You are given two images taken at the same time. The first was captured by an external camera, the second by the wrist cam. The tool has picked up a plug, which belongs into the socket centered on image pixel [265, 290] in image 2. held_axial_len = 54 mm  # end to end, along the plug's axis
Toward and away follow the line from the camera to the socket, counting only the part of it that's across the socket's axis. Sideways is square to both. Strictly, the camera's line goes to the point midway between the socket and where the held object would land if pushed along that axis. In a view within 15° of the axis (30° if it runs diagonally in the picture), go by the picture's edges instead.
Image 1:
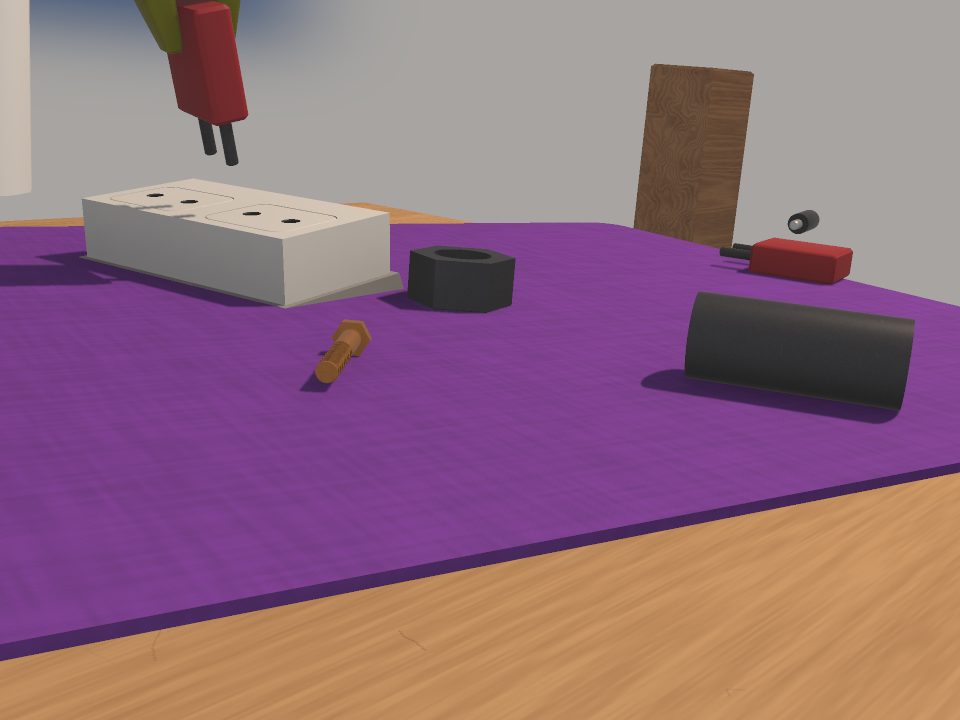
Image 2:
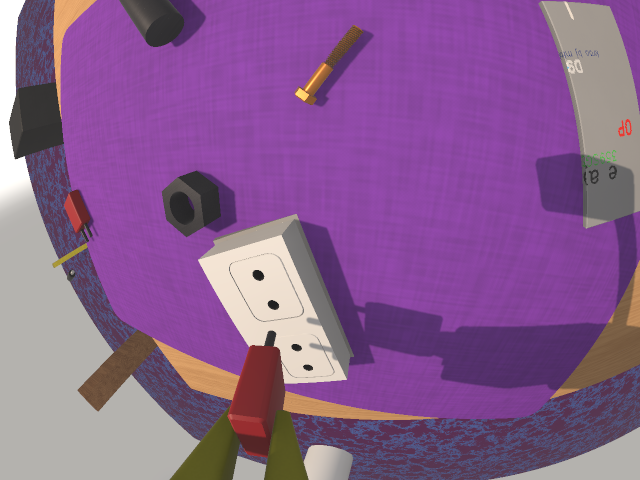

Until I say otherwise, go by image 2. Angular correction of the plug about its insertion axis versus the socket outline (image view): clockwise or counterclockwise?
counterclockwise
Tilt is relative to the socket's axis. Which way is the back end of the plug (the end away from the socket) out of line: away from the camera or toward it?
Toward it
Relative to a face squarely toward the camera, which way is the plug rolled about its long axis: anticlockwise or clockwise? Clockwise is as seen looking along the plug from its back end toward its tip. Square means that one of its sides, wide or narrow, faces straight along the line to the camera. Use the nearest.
Anticlockwise
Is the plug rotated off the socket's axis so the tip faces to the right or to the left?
Left
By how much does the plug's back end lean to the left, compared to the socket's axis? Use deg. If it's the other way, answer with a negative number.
-7
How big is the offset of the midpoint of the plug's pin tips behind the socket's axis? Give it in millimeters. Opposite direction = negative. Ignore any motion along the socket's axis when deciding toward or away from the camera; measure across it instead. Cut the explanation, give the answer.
+17
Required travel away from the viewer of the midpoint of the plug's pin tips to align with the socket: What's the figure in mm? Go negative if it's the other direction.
-17
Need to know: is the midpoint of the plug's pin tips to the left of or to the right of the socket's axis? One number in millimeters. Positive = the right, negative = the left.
+17
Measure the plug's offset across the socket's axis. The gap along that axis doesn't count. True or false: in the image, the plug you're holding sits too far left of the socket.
False
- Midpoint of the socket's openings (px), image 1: (271, 217)
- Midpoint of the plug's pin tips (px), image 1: (221, 159)
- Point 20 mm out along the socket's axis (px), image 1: (268, 159)
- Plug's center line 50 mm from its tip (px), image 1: (194, 15)
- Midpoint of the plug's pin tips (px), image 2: (273, 347)
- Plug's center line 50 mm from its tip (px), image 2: (255, 432)
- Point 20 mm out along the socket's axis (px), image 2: (251, 314)
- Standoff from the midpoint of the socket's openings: 18 mm
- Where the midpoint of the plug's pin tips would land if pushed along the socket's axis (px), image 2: (283, 324)
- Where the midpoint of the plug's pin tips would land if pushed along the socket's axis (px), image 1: (224, 208)
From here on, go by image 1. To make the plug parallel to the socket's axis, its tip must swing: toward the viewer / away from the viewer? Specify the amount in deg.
Toward, 7°
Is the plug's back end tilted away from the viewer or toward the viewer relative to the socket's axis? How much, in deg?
Toward, 7°
